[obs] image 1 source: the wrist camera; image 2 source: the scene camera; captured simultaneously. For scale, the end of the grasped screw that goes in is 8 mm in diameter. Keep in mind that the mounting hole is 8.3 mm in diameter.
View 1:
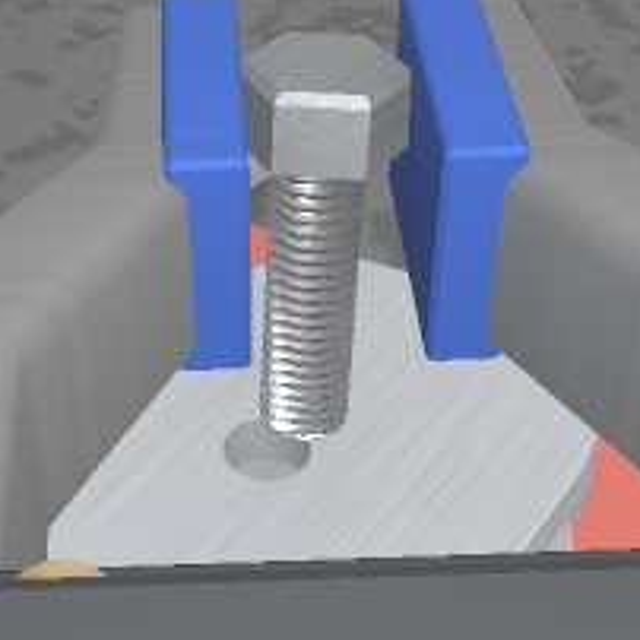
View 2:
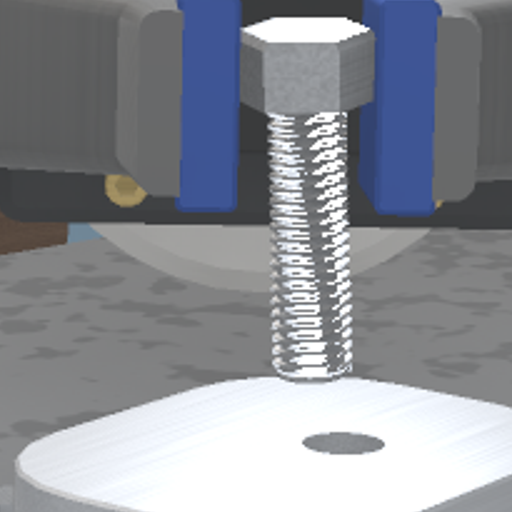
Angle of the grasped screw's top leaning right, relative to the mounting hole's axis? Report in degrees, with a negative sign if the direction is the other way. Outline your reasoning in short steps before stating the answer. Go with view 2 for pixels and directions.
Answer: Lower end at [312, 371]
30 mm back along its center line: [306, 79]
If it were straight, that would be at [320, 74]
The difference has a component of 13.3 px left
At about 10.26 px/mm, that's 13.3 / 10.26 = 1.3 mm
Its top leans asin(1.3 / 30) = 2° that way, so its lower end points right
So: -2
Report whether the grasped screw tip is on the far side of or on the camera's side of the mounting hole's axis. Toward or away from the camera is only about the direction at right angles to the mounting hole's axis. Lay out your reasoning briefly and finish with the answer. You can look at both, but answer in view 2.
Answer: View 2: lower end at [312, 371], mounting hole at [343, 443]
View 1: lower end at [303, 414], mounting hole at [266, 448]
Let g be the gap along the axis, d the offset away from view 2's camera, and s the offset to the right in view 2
s ≈ -3.3 mm
In view 2 it looks 7.0 mm out along the axis: 0.96 g + 0.27 d = 7.0
In view 1 it looks 3.1 mm out along the axis: 0.7 g - 0.71 d + 0.01 s = 3.1
Solving: g = 6.7 mm, d = 2.2 mm
So: Far side
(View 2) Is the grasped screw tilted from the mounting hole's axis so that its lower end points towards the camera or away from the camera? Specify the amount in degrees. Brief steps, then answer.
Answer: Lower end at [312, 371]
30 mm back along its center line: [306, 79]
If it were straight, that would be at [320, 74]
The difference has a component of 3.9 px towards the camera
At about 1.61 px/mm, that's 3.9 / 1.61 = 2.4 mm
Its top leans asin(2.4 / 30) = 5° that way, so its lower end points away from the camera
So: Away, 5 degrees
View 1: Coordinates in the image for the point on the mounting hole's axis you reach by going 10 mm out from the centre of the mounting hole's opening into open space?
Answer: [266, 369]
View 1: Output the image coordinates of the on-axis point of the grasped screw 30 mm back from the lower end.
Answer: [321, 119]
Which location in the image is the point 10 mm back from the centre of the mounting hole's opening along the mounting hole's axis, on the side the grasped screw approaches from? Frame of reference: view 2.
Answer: [346, 345]
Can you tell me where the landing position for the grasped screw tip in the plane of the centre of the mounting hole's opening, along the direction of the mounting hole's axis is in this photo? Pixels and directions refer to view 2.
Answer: [310, 436]
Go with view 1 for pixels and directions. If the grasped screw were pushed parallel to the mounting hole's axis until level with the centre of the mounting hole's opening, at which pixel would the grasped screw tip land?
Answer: [302, 466]
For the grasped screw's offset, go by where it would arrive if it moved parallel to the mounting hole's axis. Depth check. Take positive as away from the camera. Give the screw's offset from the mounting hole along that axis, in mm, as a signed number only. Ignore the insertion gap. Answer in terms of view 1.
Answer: -2.2
